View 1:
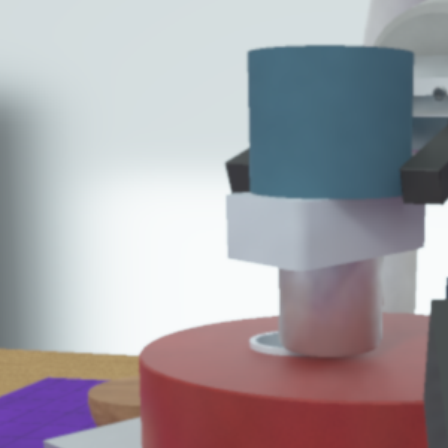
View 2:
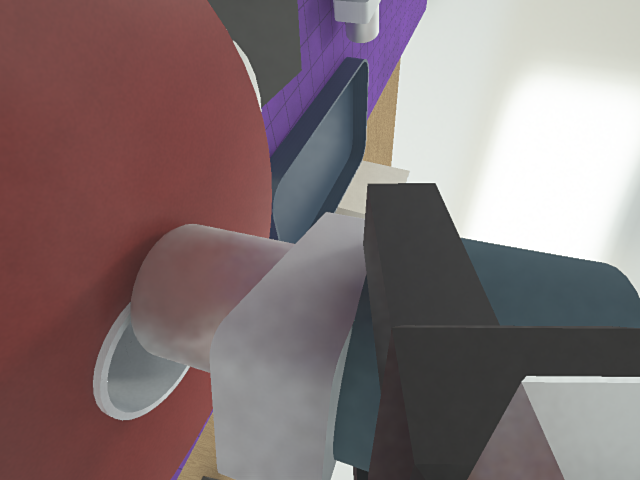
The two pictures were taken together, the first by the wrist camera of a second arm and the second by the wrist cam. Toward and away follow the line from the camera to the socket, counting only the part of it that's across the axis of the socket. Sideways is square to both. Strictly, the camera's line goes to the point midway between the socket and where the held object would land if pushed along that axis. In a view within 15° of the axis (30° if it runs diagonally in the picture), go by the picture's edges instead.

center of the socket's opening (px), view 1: (304, 339)
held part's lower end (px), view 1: (330, 342)
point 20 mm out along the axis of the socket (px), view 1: (304, 278)
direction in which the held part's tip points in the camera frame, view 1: [-0.01, 0.98, 0.22]
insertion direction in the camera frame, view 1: [0.00, 0.99, 0.13]
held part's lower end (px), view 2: (177, 287)
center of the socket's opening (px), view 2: (162, 346)
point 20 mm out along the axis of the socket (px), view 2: (231, 376)
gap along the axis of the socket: 1.5 mm
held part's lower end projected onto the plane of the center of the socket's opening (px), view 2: (172, 285)
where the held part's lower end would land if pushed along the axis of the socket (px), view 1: (330, 347)
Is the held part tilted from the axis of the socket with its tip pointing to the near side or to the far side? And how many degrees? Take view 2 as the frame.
0.1 degrees to the near side
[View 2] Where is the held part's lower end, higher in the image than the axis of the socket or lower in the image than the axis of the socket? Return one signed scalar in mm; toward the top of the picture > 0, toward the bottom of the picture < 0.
14.0
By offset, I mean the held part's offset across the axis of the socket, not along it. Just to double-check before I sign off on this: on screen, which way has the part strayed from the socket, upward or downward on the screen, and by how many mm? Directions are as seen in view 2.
Upward, 14.0 mm
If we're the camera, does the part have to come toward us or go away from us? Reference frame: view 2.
away from us
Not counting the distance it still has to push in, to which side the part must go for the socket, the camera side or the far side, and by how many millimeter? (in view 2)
To the far side, 8.1 mm.
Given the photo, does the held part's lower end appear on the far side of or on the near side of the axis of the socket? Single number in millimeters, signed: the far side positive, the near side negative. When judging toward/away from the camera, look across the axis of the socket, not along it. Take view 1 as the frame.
-14.0
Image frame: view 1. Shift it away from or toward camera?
Away
